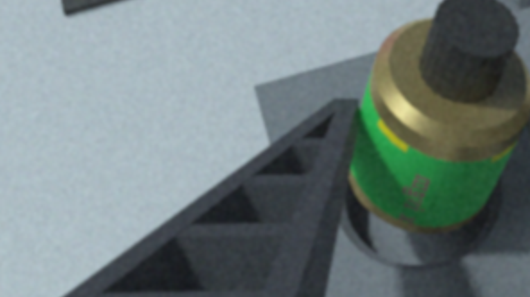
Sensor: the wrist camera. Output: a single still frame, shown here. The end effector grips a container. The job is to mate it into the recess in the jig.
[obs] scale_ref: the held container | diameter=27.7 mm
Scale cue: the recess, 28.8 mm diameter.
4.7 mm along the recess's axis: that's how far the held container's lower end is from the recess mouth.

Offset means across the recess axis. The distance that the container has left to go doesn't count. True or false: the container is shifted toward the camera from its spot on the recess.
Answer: False
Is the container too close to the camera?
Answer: No.
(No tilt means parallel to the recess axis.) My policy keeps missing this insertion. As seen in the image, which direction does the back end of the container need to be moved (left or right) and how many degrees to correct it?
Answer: Left, 14 degrees
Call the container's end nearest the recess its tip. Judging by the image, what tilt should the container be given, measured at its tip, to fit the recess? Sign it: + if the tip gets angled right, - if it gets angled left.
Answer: 14°
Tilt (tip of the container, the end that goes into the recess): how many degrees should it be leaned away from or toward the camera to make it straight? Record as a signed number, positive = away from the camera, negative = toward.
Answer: 5°
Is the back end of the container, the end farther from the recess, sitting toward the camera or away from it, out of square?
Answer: Away from it
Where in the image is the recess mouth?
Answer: [417, 190]
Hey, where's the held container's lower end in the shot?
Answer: [417, 174]
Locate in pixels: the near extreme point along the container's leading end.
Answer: [421, 229]
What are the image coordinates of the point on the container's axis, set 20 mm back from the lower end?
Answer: [442, 112]
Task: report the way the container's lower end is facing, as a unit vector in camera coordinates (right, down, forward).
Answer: [-0.22, 0.64, 0.73]
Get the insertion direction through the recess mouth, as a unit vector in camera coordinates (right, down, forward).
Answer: [0.02, 0.58, 0.82]
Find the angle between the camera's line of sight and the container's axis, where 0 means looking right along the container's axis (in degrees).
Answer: 36
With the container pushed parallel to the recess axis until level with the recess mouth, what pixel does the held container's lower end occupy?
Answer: [417, 186]
